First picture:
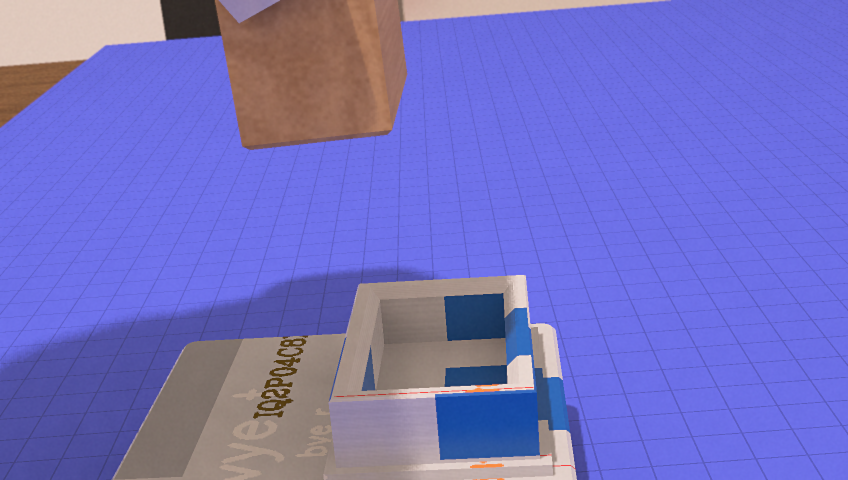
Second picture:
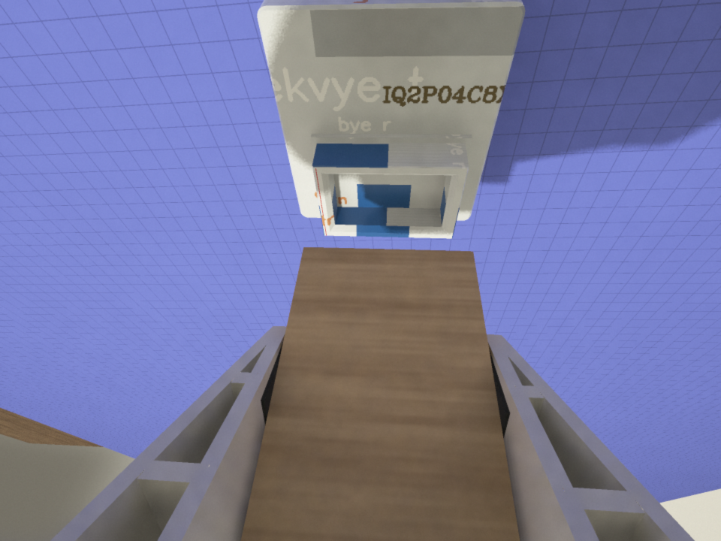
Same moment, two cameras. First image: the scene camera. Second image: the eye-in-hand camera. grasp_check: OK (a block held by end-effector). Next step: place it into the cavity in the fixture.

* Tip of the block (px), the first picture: (332, 112)
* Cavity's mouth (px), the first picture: (437, 330)
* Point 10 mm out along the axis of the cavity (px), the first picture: (433, 281)
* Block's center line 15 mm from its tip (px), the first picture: (319, 27)
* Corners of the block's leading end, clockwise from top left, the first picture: (287, 94), (402, 80), (387, 134), (250, 150)
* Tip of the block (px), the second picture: (386, 277)
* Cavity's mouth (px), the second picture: (388, 205)
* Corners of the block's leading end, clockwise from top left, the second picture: (308, 247), (467, 250), (453, 303), (319, 299)
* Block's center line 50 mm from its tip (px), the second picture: (380, 488)
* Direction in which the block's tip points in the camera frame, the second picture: [0.06, -0.77, 0.63]
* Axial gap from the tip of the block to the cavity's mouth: 43 mm
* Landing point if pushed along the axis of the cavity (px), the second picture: (389, 172)
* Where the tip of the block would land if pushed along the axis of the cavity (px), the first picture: (356, 334)
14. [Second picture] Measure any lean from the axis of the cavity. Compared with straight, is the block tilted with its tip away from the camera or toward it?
It's tilted with its tip away from the camera.
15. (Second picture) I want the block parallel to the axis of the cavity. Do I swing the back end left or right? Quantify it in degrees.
0°
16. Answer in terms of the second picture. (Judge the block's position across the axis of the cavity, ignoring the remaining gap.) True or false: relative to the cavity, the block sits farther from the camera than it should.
False
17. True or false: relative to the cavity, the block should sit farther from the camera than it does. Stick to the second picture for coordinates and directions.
True
